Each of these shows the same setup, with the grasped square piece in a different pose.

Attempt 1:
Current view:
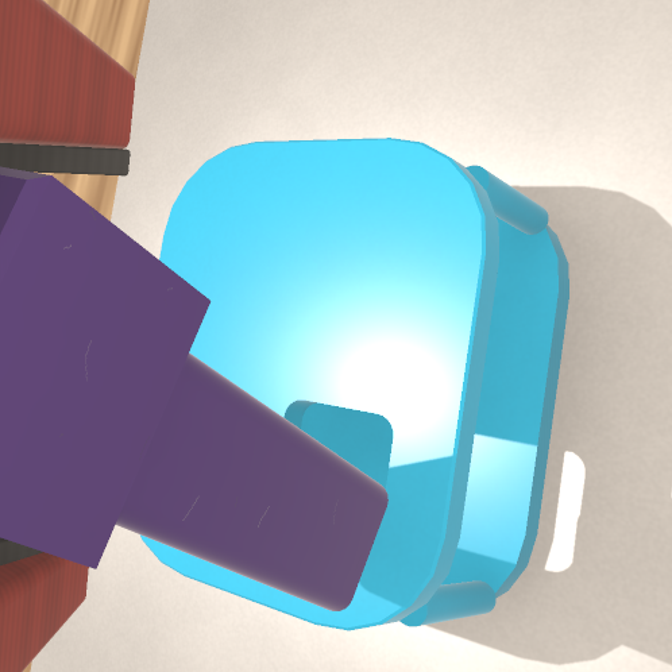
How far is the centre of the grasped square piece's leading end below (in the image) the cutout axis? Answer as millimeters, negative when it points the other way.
8.1
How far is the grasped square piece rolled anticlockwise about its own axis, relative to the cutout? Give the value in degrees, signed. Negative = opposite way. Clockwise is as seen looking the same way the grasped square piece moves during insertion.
-6
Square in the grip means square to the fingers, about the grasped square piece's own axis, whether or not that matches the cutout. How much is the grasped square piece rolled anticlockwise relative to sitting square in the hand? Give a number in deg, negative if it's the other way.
-1
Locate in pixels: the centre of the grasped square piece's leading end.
(311, 527)

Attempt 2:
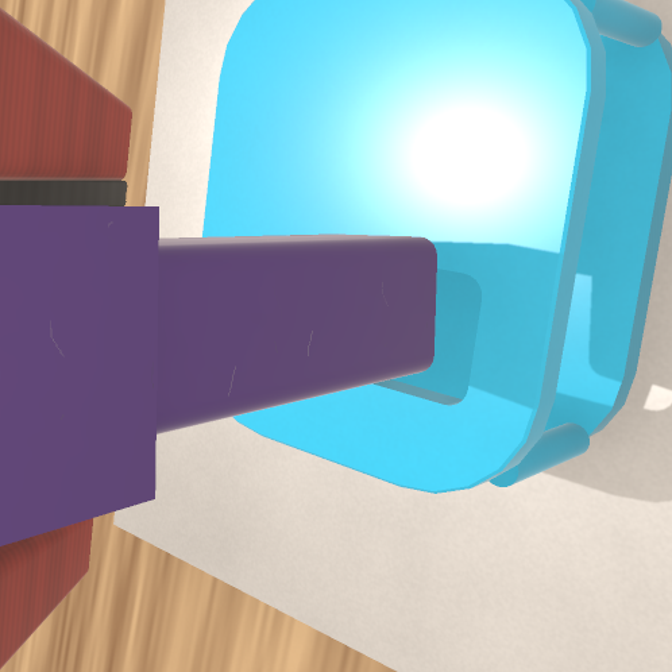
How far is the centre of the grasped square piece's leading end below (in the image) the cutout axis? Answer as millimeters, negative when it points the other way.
-4.5
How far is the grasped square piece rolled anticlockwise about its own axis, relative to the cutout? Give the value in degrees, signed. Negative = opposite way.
7
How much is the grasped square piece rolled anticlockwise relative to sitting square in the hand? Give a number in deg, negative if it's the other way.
7
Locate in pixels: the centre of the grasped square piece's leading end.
(373, 301)

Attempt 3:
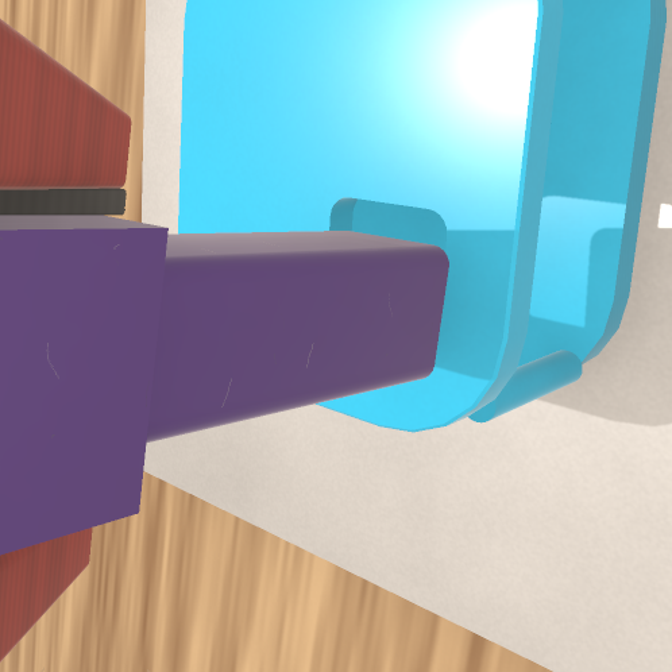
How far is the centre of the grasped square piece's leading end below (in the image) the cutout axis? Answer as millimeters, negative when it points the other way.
4.2
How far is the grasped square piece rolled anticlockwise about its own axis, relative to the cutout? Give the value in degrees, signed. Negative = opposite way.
0
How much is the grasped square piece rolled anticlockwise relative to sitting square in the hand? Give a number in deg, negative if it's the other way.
0
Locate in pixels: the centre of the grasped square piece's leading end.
(379, 302)

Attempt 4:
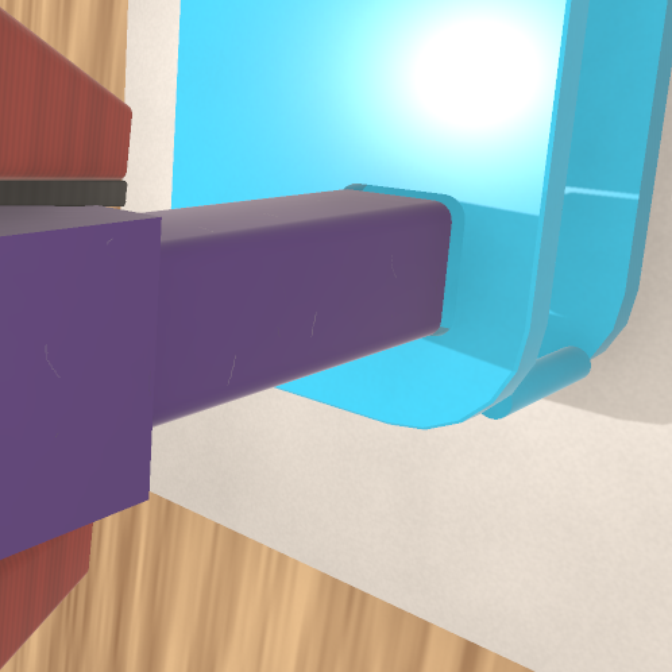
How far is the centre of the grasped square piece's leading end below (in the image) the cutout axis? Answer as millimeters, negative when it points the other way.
0.1
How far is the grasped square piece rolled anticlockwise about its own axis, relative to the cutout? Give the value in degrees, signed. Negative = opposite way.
0
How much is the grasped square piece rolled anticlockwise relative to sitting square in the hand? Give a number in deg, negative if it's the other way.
0
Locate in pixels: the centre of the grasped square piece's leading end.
(383, 260)

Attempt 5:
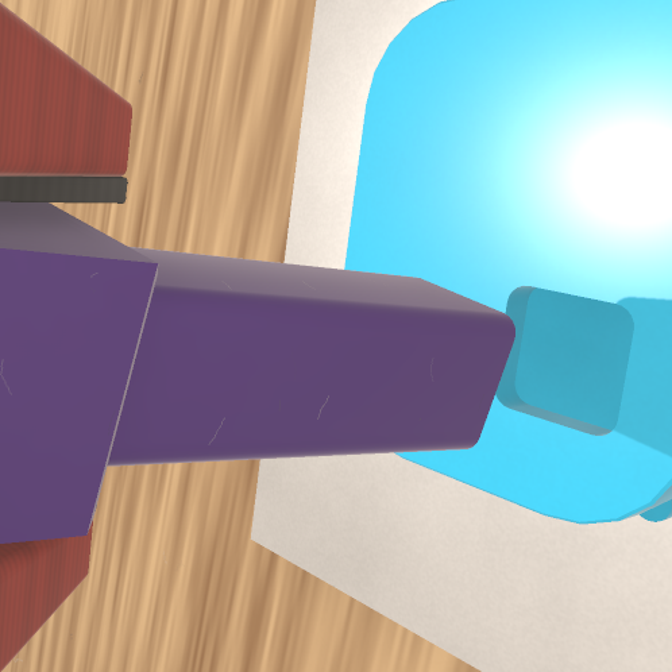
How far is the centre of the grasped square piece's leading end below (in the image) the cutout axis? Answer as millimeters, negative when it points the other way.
-1.5
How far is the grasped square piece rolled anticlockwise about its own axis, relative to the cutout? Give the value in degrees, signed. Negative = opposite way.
-8
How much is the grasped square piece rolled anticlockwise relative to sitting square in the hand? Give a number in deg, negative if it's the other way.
-8
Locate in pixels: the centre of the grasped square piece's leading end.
(438, 360)
